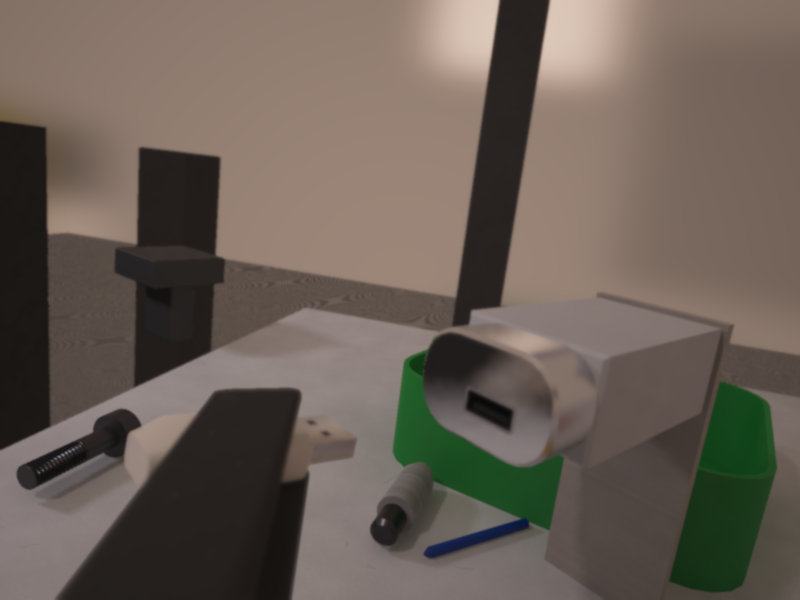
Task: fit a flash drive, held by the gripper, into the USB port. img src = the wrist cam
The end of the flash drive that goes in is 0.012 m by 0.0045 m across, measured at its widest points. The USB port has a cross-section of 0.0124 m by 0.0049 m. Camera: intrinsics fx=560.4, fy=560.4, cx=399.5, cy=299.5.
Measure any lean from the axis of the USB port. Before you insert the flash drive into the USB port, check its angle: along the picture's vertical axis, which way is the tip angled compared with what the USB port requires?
Down
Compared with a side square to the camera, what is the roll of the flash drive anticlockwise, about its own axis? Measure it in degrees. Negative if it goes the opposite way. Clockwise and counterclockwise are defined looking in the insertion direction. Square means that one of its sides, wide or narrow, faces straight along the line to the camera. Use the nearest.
-28
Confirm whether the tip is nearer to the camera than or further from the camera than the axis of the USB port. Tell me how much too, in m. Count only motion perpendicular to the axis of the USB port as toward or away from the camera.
0.0198 m further
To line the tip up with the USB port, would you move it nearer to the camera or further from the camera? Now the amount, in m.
0.0198 m nearer
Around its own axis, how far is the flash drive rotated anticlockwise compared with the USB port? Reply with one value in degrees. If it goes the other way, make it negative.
-1
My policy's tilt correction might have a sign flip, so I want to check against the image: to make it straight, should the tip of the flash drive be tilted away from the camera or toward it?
The tip should be tilted toward the camera.
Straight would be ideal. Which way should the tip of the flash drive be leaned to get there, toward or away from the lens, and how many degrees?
Toward the lens, 4°
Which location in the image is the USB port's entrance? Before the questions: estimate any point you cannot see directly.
(488, 409)
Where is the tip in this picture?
(338, 435)
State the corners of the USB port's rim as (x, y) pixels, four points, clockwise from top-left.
(468, 388), (514, 410), (510, 432), (465, 409)
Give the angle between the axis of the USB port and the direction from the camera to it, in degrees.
41
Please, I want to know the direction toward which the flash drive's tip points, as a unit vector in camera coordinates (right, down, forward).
[0.72, 0.07, 0.69]
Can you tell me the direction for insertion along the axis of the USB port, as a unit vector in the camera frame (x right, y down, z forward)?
[0.74, -0.05, 0.67]
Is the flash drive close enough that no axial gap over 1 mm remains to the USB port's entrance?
No
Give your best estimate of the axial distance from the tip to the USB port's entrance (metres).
0.0253
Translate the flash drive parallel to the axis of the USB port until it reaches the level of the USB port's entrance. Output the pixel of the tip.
(424, 412)
